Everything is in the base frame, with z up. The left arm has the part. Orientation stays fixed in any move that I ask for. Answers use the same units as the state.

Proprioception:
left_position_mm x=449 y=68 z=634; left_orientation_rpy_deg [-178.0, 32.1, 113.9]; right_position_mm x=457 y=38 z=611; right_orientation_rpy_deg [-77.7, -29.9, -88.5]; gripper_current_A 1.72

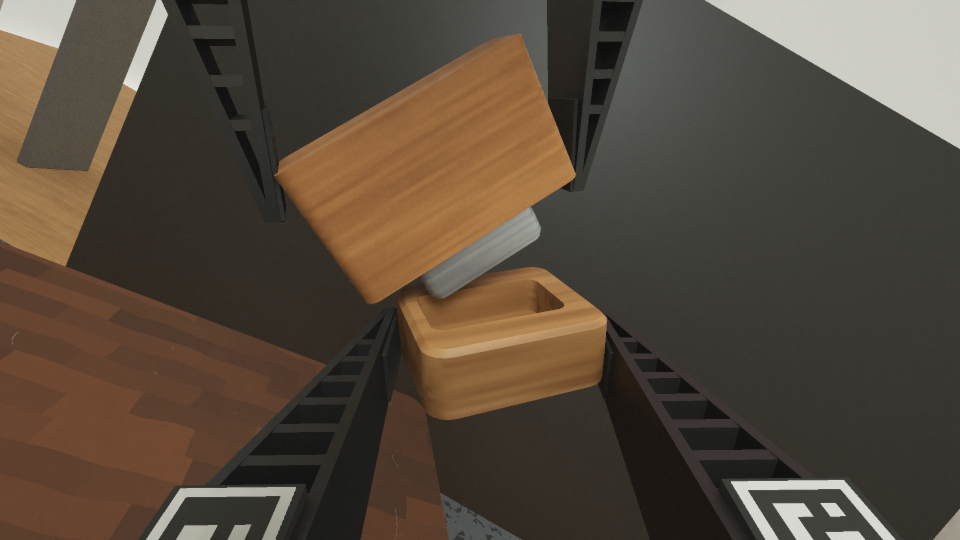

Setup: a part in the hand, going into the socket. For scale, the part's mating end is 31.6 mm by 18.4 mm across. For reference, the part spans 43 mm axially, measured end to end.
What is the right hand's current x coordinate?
457

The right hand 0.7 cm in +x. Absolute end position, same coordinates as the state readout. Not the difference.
x=464 y=38 z=611
